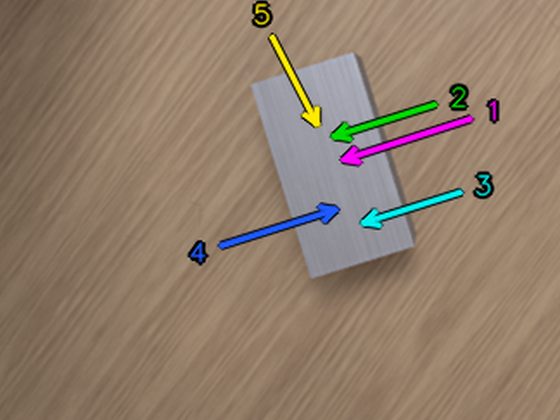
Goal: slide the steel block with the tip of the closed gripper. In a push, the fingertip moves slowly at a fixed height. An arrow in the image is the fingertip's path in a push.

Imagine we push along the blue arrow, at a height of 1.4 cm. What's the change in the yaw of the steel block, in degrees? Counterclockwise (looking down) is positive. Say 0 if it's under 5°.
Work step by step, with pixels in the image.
The push goes from [221, 245] to [335, 209].
In the image, it goes mostly right.
The center of mass is at [337, 162].
The push's line passes below the center of mass.
Pushing right, below the center of mass, turns it counterclockwise.
Answer: 26
